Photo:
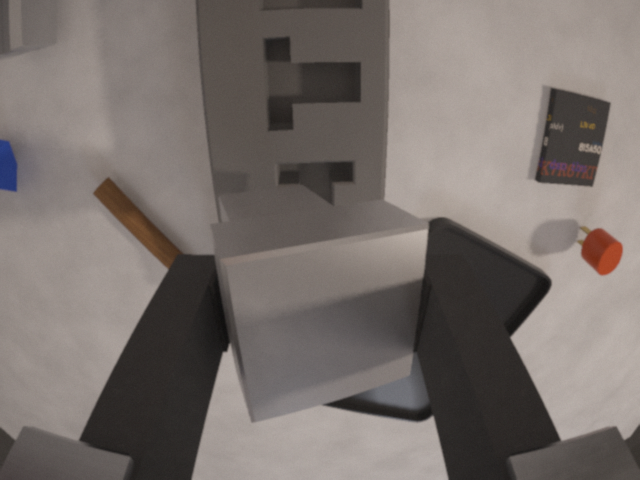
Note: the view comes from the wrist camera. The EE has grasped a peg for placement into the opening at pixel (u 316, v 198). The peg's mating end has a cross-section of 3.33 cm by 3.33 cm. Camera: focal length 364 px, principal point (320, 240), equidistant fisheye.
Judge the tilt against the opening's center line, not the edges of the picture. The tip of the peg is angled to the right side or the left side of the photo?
It is angled to the left side.

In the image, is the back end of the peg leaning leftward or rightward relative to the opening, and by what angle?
Rightward, 17°

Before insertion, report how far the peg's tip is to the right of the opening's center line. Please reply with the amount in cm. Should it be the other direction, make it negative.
-2.2

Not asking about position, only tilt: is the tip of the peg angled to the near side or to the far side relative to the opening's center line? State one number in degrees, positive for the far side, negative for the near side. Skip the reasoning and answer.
8

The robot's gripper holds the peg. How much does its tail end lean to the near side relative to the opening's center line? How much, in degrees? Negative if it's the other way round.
8

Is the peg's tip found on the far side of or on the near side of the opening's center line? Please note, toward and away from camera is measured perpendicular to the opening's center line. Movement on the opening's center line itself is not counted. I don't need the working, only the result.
far side

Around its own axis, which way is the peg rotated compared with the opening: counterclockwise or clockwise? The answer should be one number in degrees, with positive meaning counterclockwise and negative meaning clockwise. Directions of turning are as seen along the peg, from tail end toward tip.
-1
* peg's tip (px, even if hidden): (264, 229)
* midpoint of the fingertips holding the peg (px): (320, 289)
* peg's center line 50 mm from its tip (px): (303, 287)
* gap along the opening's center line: 2.2 cm
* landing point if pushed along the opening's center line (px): (267, 207)
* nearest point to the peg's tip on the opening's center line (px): (318, 219)
